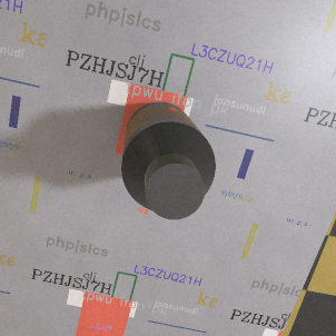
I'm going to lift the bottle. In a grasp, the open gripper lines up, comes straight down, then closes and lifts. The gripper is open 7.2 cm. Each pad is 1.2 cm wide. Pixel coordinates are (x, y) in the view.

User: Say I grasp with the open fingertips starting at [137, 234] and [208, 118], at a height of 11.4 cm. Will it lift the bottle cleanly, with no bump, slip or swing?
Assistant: Yes.
